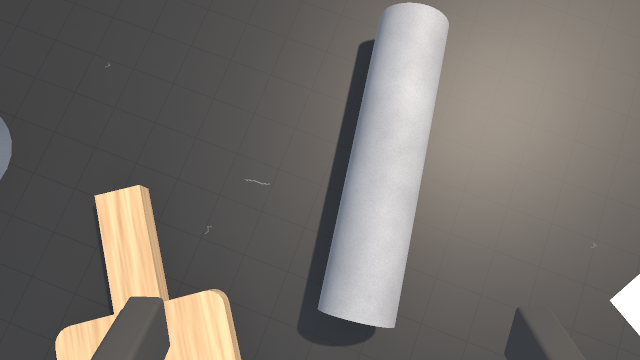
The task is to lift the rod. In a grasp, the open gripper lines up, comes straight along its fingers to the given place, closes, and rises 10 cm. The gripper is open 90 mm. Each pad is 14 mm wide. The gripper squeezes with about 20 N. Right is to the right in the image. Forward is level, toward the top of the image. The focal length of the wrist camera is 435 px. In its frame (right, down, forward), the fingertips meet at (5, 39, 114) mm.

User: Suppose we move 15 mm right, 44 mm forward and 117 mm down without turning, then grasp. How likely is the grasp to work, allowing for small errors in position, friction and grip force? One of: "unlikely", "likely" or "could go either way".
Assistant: could go either way
